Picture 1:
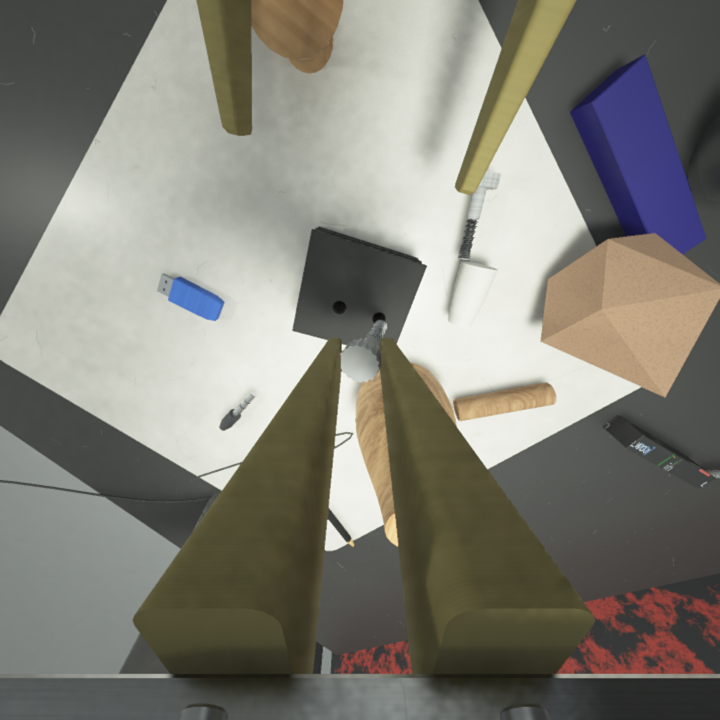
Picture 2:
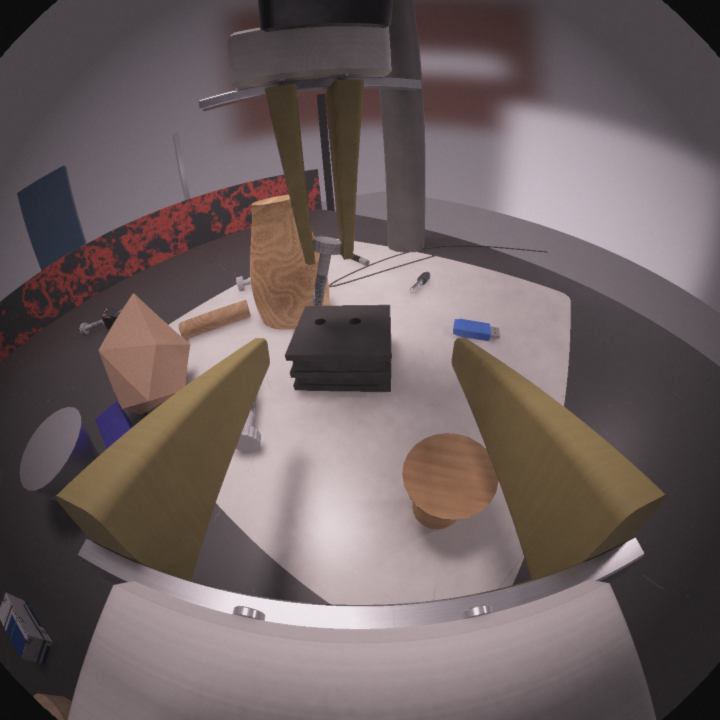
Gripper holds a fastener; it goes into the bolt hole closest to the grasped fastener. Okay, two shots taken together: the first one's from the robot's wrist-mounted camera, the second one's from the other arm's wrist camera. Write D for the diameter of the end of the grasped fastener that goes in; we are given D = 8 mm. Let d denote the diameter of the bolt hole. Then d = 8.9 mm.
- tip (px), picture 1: (380, 326)
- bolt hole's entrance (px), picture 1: (379, 318)
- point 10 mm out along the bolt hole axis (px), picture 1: (380, 324)
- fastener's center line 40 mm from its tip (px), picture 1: (363, 356)
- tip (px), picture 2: (317, 304)
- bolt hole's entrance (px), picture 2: (320, 321)
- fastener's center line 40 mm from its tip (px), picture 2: (326, 251)
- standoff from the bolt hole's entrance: 16 mm
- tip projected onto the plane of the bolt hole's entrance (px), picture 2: (320, 322)
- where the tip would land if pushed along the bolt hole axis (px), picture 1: (379, 317)
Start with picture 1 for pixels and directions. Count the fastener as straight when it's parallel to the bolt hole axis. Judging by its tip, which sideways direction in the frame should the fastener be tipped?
Left
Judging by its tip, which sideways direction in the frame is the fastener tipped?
Right
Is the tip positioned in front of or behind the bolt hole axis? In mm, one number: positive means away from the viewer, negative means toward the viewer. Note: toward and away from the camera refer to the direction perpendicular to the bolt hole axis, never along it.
-1
